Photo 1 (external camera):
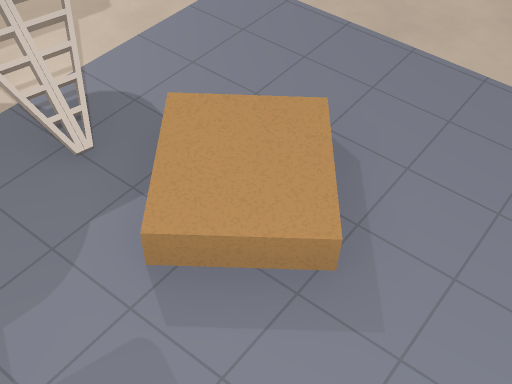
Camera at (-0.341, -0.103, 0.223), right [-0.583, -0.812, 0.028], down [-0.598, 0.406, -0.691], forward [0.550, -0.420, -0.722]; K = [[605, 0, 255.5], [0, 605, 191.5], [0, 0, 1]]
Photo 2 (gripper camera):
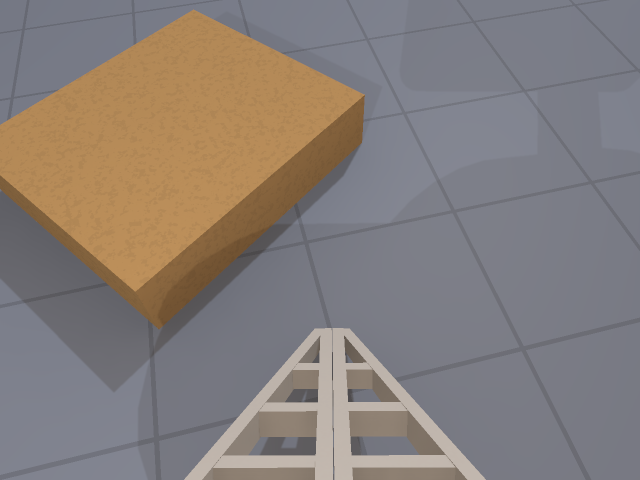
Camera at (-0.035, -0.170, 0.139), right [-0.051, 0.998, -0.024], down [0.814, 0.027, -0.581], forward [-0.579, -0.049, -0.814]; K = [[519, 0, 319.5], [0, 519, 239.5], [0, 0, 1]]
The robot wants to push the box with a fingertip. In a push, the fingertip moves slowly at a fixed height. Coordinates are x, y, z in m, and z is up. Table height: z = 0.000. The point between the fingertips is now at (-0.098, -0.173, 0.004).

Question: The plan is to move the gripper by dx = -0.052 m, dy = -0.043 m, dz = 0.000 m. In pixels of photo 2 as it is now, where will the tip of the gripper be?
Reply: (211, 190)

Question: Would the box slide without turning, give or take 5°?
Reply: Yes.

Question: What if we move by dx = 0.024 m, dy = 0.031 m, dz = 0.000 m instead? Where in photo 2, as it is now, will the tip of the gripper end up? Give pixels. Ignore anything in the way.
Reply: (452, 429)

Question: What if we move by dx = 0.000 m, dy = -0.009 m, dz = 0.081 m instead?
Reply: (274, 108)

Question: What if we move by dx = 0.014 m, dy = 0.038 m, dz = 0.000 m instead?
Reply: (475, 388)

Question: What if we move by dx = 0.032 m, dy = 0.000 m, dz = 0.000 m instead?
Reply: (327, 455)

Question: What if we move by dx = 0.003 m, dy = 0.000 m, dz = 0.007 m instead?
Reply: (331, 333)
